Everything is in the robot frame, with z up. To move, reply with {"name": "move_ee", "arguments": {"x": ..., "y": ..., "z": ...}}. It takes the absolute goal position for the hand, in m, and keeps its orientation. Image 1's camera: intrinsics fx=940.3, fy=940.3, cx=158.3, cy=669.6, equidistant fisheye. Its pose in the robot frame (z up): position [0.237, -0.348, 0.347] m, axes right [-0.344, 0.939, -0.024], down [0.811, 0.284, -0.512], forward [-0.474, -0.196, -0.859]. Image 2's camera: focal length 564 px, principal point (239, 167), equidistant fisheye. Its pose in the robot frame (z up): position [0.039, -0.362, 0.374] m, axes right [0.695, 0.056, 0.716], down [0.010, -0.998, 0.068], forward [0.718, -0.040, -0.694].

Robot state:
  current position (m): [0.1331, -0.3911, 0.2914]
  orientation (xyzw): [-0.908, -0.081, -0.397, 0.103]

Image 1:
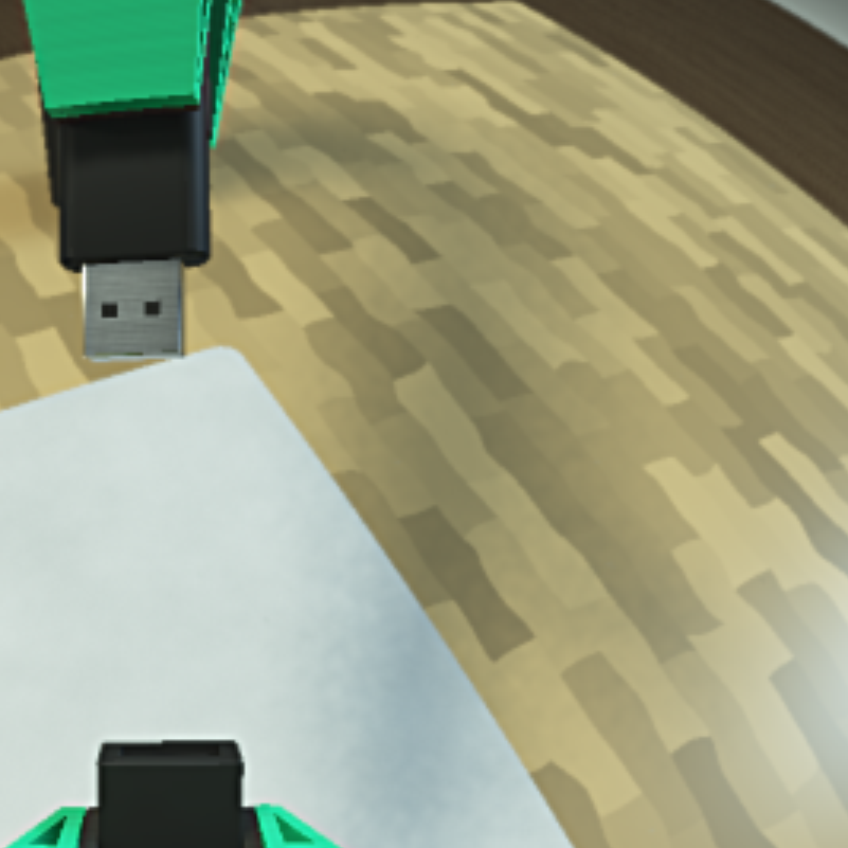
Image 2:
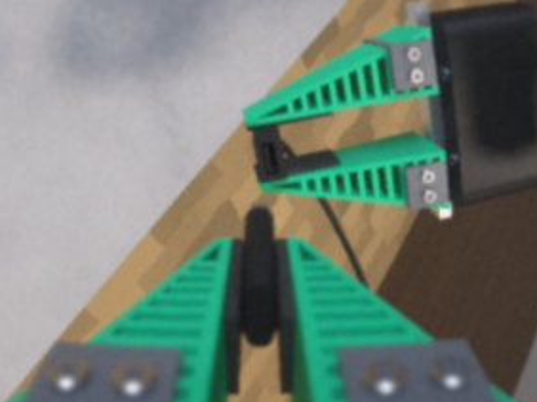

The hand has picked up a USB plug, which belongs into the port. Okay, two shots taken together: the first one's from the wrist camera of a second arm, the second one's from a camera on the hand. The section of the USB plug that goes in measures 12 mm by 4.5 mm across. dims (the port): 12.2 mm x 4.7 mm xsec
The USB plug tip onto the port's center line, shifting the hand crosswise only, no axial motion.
{"name": "move_ee", "arguments": {"x": 0.1347, "y": -0.3866, "z": 0.2949}}
